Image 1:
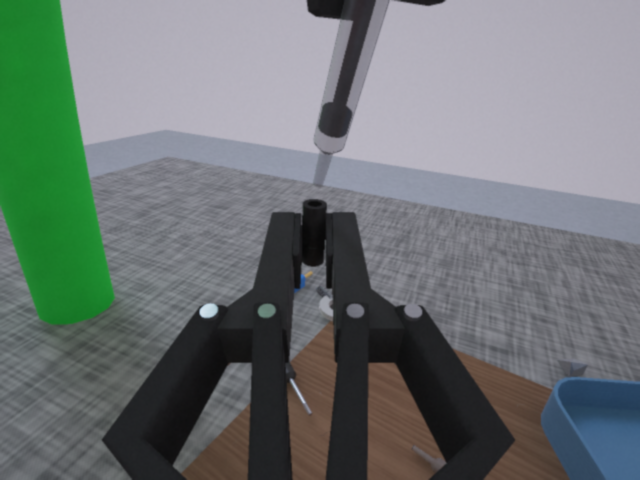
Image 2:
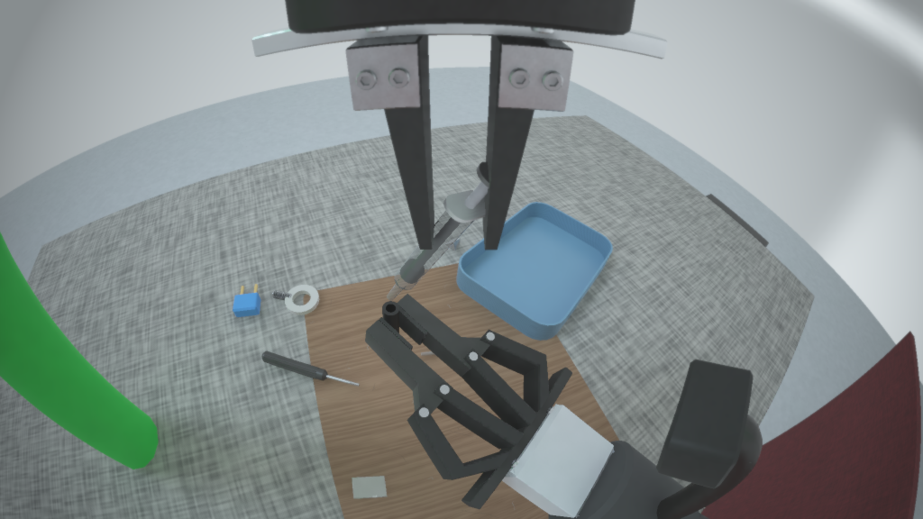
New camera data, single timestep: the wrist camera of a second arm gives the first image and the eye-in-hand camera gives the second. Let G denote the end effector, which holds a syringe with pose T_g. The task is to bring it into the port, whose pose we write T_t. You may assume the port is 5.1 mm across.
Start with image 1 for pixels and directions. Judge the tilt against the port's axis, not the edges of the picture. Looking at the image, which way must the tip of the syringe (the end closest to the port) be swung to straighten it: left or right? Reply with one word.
right
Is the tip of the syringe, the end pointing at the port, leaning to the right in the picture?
No
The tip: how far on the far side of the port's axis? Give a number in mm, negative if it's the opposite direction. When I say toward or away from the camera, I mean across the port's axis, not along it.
1
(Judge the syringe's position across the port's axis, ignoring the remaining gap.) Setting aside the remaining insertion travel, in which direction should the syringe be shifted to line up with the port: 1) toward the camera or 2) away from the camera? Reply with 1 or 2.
1
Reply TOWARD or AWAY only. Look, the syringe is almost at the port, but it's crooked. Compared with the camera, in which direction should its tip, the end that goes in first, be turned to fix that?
TOWARD
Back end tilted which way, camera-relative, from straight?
Toward the camera.
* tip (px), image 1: (317, 183)
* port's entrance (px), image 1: (314, 203)
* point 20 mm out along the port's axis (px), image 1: (316, 147)
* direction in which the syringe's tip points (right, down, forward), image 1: [-0.20, 0.61, 0.77]
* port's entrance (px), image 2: (390, 308)
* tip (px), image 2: (390, 297)
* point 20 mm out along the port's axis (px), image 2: (390, 282)
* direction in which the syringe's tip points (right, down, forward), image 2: [-0.52, 0.52, 0.68]
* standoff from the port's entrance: 7 mm
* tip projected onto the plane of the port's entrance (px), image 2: (390, 305)
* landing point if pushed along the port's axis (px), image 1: (317, 202)
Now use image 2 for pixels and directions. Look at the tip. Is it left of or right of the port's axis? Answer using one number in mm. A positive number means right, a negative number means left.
0
